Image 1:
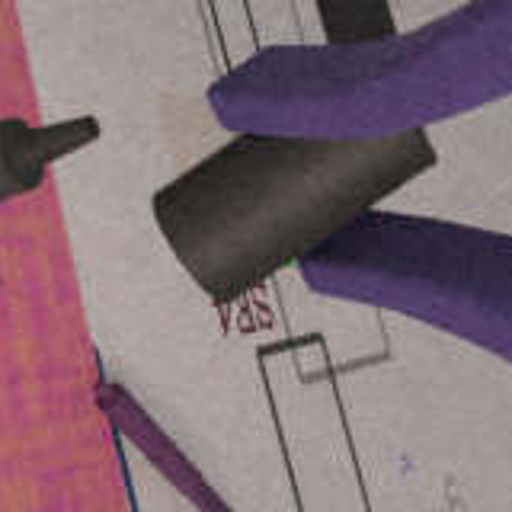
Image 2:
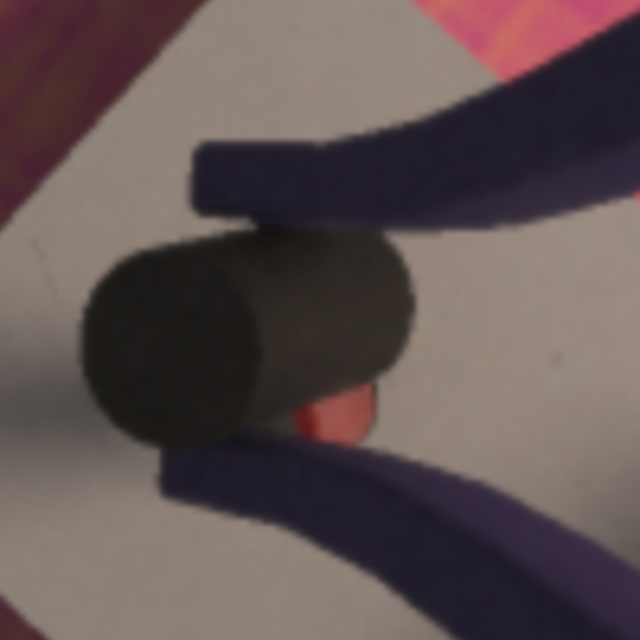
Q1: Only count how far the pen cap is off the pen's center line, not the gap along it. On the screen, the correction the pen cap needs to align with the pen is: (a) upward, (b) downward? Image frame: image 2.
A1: (b) downward
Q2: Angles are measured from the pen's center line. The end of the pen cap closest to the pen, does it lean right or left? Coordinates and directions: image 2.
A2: It leans right.
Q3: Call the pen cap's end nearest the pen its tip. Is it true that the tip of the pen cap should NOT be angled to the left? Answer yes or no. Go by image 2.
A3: no
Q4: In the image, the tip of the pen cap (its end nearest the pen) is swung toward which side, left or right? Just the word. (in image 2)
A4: right
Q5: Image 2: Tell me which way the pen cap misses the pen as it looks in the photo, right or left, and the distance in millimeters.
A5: Right, 10 millimeters
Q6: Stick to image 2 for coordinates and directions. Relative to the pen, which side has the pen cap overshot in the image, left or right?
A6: Right
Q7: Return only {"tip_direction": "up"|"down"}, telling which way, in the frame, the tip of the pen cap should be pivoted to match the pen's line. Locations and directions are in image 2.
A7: {"tip_direction": "down"}
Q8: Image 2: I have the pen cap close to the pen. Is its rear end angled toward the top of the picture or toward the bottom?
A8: Bottom
